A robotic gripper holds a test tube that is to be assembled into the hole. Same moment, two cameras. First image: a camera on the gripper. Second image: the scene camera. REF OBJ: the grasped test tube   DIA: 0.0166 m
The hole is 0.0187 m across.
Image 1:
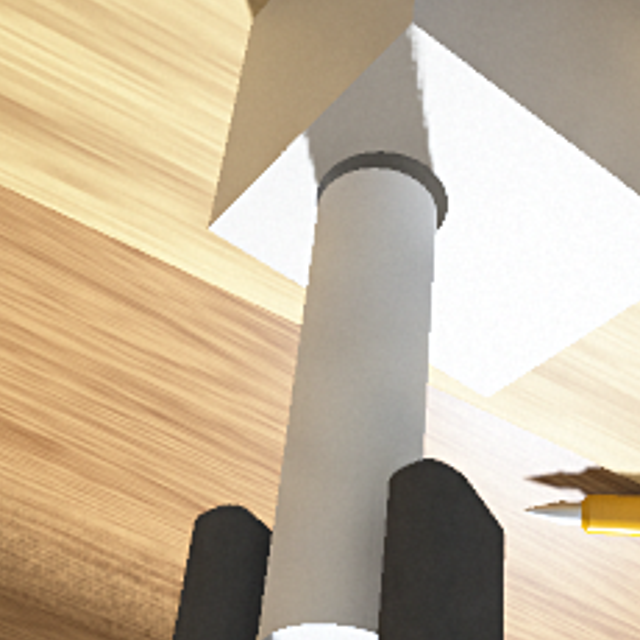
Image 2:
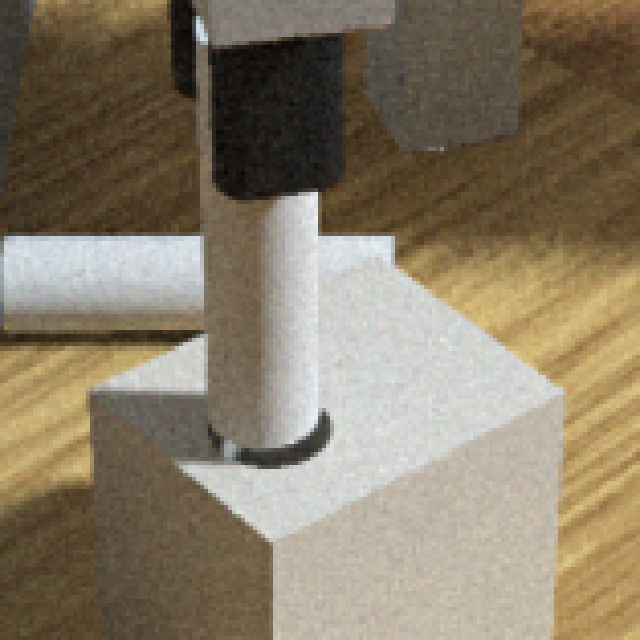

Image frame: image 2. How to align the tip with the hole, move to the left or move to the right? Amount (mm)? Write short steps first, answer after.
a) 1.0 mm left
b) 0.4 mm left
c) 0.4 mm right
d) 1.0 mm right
Tip at (263, 418), hole at (270, 428)
Gap along the axis ≈ 2.2 mm
Pushed straight in, it lands at (263, 430)
Its miss has a component of 6.7 px to the left
Scale that way ≈ 6.71 px/mm
Offset = 6.7 / 6.71 = 1.0 mm
Answer: d
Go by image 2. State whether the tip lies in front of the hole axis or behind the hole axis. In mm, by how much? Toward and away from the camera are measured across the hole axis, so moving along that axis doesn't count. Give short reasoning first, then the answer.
Image 2: tip at (263, 418), hole at (270, 428)
Image 1: tip at (377, 209), hole at (381, 204)
Let g be the gap along the axis, d the offset away from image 2's camera, and s the offset to the right in image 2
s ≈ -1.0 mm
In image 2 it looks 1.5 mm out along the axis: 0.78 g + 0.63 d = 1.5
In image 1 it looks -0.6 mm across the axis (right is positive): 0.96 d + 0.29 s = -0.6
Solving: g = 2.2 mm, d = -0.3 mm
Answer: In front, 0.3 mm
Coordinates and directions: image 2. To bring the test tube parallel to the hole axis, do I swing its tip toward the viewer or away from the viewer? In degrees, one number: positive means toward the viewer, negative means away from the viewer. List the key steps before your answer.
If it were straight, the test tube would be seen about 51° from end-on
It's seen about 51° from end-on
Its back end leans 51 - 51 = 0°
Answer: 0
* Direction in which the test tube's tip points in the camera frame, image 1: [0.11, -0.81, 0.58]
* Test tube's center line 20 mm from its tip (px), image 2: (261, 311)
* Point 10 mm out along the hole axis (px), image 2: (269, 376)
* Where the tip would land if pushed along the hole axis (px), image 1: (378, 199)
